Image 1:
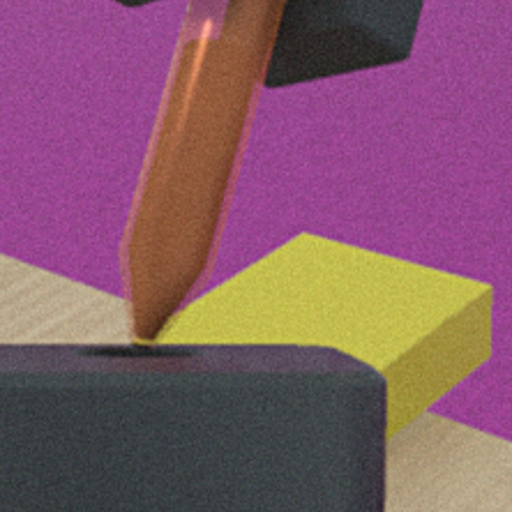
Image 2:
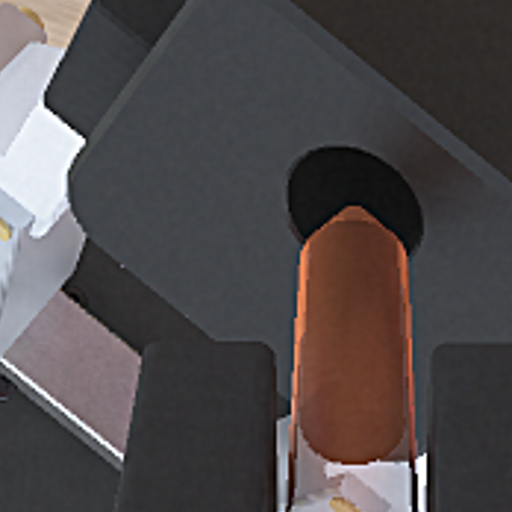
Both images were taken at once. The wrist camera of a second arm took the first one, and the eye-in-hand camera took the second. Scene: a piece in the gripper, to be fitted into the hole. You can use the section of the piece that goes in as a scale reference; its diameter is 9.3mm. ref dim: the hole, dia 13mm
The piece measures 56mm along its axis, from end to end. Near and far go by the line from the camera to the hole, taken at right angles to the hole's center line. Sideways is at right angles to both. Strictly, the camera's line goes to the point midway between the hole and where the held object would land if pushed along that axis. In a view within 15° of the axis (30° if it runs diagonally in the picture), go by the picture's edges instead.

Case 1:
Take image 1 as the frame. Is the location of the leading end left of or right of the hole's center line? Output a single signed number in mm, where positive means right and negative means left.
0.4
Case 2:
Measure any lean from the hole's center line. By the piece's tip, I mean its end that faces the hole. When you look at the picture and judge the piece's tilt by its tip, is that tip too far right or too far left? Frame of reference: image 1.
The tip is too far left.
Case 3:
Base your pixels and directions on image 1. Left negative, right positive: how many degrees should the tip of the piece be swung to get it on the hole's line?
15°
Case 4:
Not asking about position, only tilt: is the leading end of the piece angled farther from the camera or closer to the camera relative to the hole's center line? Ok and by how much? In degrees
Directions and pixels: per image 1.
15° closer
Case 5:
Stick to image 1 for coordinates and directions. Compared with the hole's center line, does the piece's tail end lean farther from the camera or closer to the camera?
farther
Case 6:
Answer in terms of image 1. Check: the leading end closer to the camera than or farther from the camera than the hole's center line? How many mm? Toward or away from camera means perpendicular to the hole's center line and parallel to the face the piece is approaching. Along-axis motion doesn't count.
0.2 mm farther
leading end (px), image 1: [142, 346]
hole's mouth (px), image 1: [137, 352]
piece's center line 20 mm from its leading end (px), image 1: [194, 155]
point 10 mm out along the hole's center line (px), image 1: [138, 249]
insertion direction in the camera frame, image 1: [0.00, 1.00, 0.09]
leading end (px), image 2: [354, 216]
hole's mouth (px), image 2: [351, 212]
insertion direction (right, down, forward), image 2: [0.37, -0.47, 0.80]
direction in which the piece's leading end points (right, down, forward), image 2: [0.02, -0.46, 0.89]
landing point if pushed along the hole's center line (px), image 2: [356, 213]
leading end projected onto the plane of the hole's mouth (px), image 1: [142, 351]
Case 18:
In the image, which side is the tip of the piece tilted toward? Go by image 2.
Left
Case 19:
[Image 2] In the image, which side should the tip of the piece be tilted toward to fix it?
Right
